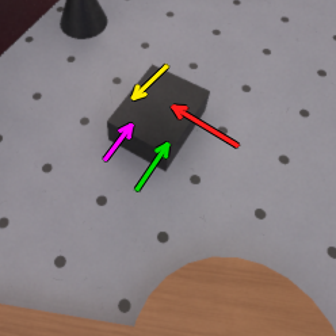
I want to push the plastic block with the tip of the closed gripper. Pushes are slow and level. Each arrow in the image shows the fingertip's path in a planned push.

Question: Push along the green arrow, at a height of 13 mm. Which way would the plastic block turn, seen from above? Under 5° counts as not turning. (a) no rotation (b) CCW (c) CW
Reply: b
